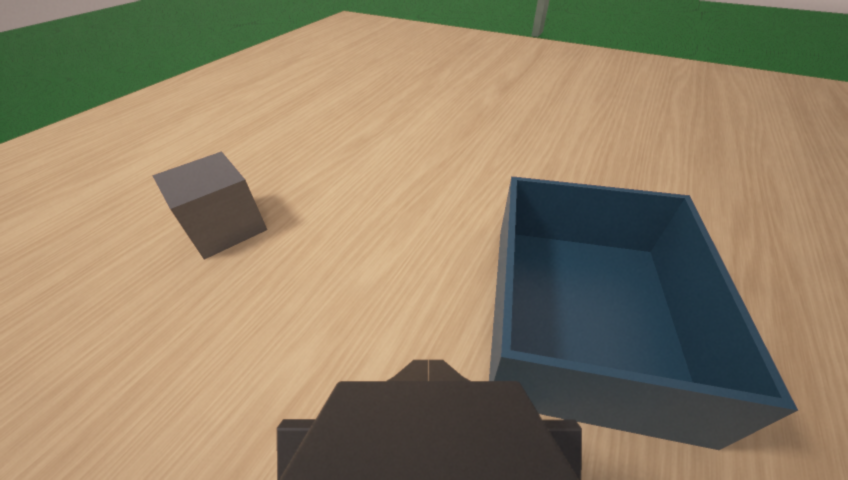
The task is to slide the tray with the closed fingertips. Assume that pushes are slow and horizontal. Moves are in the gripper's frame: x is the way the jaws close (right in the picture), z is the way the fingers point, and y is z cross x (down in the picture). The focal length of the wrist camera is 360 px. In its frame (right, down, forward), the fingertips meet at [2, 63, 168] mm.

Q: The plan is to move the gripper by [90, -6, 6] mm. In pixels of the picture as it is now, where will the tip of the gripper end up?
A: [615, 358]

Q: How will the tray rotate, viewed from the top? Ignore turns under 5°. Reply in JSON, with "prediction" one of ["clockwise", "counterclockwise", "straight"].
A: {"prediction": "counterclockwise"}
